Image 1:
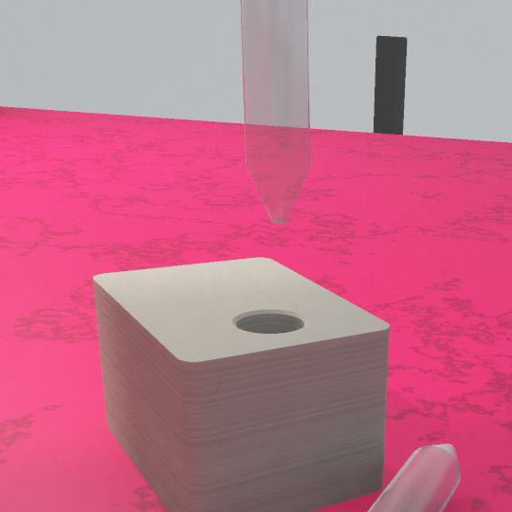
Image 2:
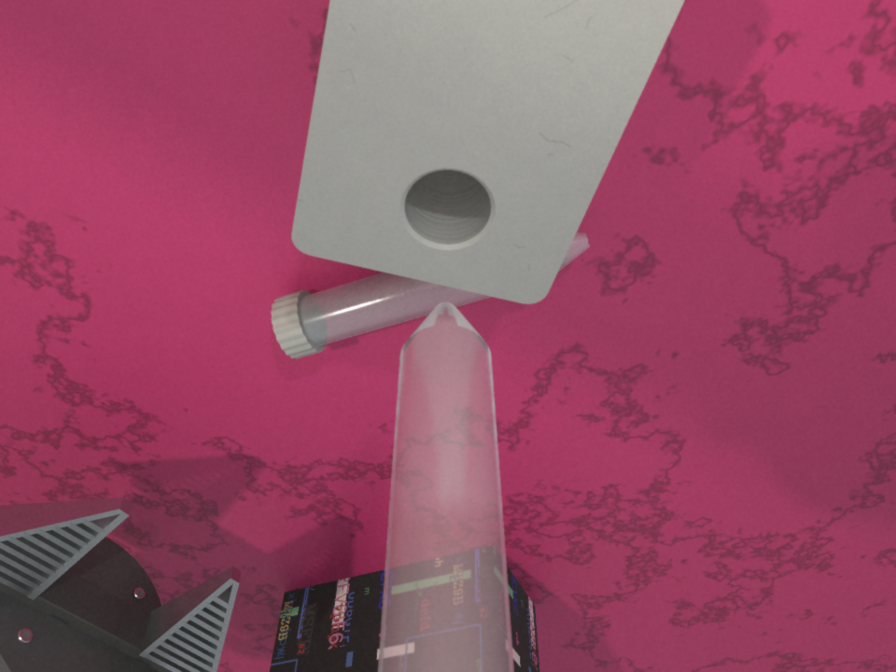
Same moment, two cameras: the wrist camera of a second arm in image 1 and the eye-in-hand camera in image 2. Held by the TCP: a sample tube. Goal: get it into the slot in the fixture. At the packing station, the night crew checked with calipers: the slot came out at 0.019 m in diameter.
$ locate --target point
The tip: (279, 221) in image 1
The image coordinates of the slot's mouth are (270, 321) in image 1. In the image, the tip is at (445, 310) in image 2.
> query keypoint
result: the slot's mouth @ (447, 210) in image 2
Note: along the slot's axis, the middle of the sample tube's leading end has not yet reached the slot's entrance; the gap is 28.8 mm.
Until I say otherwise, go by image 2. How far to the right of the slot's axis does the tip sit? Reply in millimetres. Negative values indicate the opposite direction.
+0.1
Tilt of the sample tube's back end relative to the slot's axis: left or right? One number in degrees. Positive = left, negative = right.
-1.0
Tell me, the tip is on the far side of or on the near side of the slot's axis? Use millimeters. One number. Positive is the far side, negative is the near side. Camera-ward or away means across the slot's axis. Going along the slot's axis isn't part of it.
+4.2
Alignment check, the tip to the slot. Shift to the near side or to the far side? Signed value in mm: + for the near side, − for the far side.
+4.2
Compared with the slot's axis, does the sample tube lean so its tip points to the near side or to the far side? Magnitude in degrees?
Far side, 2.6°
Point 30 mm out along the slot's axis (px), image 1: (269, 214)
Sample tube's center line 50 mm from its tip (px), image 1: (274, 17)
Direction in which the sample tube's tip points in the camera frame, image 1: [-0.03, 0.94, 0.33]
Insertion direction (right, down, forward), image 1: [-0.06, 0.93, 0.37]
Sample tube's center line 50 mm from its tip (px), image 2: (445, 521)
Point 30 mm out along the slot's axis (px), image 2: (445, 297)
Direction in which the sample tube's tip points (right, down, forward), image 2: [0.00, -0.64, 0.77]
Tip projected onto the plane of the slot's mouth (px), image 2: (447, 227)
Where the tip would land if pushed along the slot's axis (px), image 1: (280, 324)
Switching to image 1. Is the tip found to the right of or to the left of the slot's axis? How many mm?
Right, 2.8 mm
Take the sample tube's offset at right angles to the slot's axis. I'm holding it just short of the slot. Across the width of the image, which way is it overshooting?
To the right.
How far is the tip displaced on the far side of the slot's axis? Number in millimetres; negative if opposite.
-3.2
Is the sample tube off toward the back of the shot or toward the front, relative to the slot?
Toward the front
